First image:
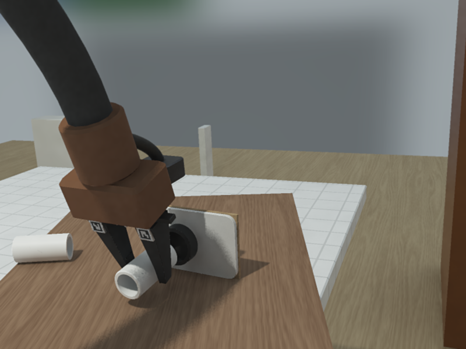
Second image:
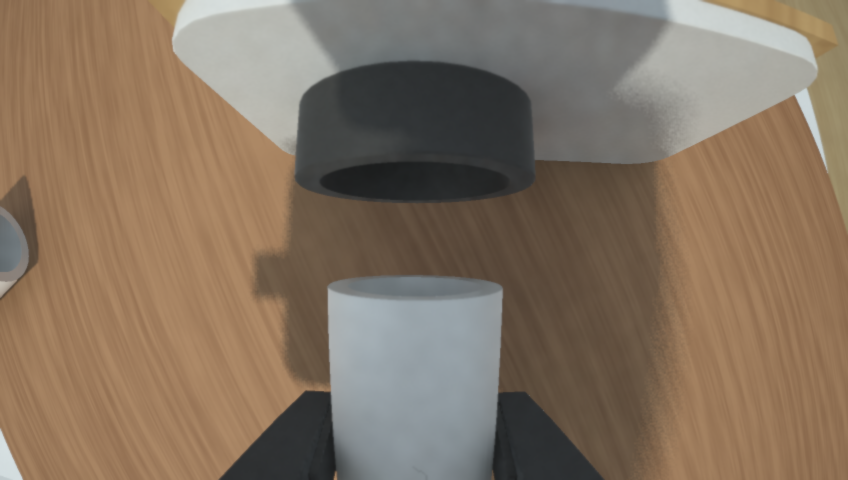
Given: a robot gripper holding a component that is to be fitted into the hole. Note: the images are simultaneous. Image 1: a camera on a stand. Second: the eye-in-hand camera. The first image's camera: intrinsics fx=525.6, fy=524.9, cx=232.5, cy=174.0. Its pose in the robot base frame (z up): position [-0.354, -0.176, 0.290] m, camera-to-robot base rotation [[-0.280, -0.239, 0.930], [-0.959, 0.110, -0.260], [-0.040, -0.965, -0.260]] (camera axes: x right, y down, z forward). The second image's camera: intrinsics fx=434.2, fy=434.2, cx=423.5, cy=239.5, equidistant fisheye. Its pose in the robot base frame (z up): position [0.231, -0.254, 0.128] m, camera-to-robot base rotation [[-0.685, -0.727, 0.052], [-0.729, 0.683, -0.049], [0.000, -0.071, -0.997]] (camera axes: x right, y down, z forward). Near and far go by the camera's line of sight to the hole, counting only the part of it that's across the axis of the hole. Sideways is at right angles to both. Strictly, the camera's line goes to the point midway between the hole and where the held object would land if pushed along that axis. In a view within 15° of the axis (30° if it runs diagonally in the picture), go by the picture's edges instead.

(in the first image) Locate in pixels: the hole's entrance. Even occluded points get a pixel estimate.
(173, 246)
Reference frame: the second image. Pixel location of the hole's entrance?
(415, 185)
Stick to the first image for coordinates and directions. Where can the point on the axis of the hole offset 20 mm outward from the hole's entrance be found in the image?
(164, 253)
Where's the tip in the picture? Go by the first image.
(164, 254)
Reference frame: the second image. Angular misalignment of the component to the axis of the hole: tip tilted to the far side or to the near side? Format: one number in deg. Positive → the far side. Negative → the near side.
-6
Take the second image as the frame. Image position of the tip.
(415, 285)
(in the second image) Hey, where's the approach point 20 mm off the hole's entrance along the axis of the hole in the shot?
(414, 281)
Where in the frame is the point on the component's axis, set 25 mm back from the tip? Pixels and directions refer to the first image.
(152, 264)
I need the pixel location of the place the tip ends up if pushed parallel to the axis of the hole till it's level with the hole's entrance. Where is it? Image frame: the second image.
(415, 185)
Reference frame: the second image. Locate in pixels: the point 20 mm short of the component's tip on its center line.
(414, 376)
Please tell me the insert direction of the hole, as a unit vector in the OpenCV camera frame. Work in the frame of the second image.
[0.00, -1.00, 0.07]
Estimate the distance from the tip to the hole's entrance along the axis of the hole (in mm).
20.8
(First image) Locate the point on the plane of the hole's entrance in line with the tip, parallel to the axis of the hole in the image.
(173, 247)
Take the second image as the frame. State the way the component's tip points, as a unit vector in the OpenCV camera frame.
[0.01, -1.00, -0.04]
